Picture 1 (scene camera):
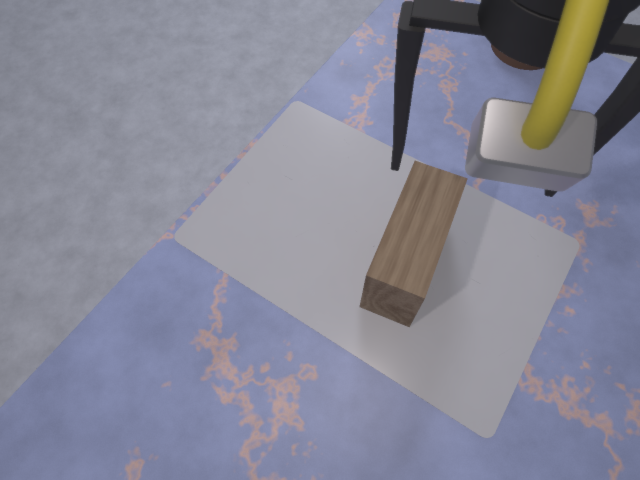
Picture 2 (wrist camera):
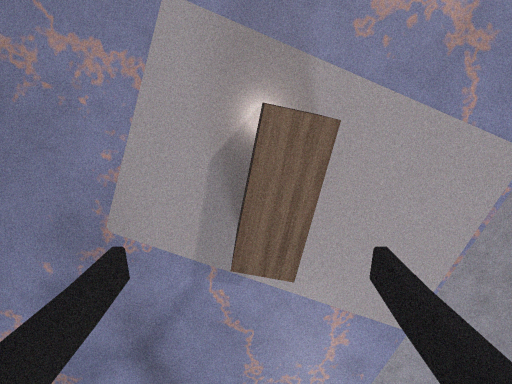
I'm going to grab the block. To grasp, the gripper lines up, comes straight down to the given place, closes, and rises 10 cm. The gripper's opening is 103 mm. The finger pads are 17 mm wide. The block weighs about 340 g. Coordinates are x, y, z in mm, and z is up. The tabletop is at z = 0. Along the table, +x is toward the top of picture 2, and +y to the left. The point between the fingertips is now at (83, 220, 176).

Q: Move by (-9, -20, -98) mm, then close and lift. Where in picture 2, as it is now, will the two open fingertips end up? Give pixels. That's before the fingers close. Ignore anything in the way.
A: (211, 203) and (347, 203)

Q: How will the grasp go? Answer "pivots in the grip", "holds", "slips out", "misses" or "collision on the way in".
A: slips out

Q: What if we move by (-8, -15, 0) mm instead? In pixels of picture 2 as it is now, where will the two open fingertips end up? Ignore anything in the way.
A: (164, 280) and (403, 280)

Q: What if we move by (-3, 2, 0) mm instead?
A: (123, 269) and (365, 269)

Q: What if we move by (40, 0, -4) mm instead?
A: (118, 170) and (379, 169)

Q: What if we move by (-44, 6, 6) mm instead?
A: (122, 356) and (350, 356)

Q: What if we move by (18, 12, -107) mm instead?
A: (168, 165) and (304, 164)

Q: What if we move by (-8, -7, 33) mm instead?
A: (108, 342) and (429, 342)

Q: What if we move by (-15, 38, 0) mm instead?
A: (47, 294) and (281, 294)

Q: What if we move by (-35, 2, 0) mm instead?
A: (133, 330) and (356, 330)
